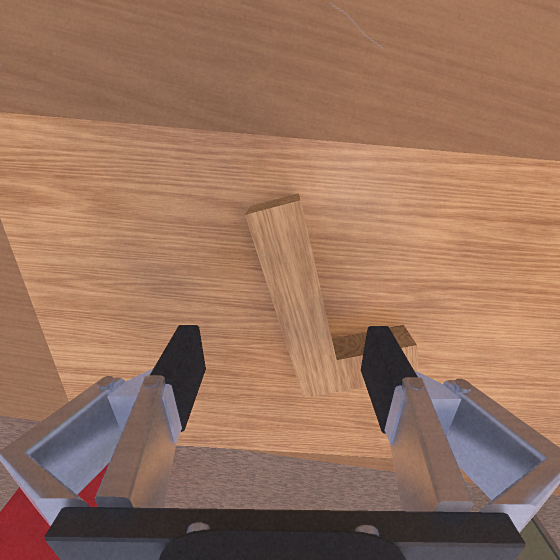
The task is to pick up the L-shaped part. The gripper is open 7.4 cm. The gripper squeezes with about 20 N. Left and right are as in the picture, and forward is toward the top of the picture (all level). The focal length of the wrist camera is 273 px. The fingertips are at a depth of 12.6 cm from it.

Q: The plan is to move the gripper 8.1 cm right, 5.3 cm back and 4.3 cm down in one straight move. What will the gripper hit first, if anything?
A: The L-shaped part
